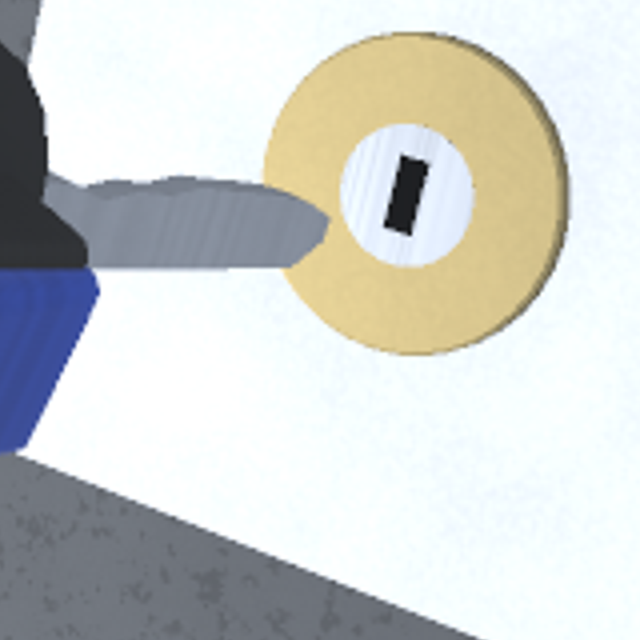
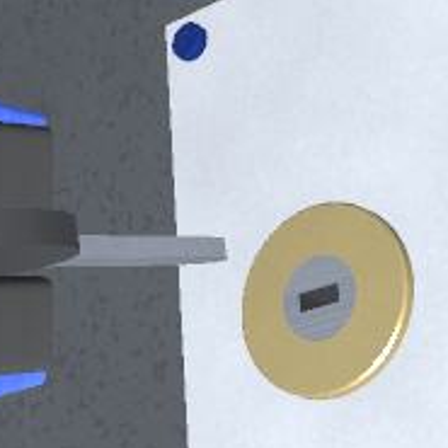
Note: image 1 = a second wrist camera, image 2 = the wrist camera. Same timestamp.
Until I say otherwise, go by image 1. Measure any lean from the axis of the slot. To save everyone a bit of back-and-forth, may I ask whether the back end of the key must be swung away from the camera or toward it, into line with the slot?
Toward
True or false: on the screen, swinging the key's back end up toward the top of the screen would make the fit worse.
True
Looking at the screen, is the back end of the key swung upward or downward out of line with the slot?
upward
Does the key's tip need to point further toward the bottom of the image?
No
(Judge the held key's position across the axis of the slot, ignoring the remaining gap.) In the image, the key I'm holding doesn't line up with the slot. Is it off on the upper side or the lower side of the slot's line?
lower
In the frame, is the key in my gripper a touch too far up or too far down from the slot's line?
down
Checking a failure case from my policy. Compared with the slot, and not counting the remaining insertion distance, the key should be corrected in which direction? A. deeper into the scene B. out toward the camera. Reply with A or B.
A
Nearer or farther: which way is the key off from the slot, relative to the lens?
Nearer
